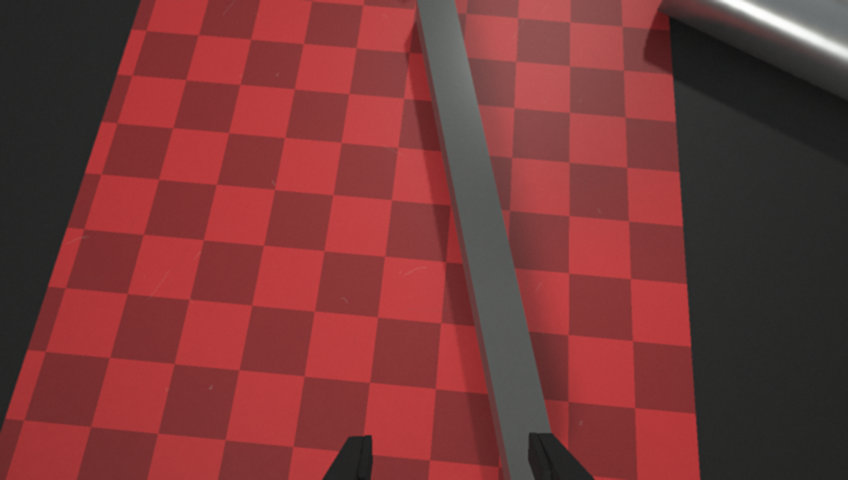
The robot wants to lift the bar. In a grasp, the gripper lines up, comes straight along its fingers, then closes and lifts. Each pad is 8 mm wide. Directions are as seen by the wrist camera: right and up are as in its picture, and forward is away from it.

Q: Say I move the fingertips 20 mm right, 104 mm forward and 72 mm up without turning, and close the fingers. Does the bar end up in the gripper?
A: Yes

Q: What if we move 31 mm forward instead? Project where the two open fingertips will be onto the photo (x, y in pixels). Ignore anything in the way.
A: (381, 410) and (509, 408)

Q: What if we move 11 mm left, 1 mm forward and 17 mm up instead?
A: (333, 383) and (487, 381)

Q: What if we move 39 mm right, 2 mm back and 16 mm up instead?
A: (520, 391) and (677, 389)
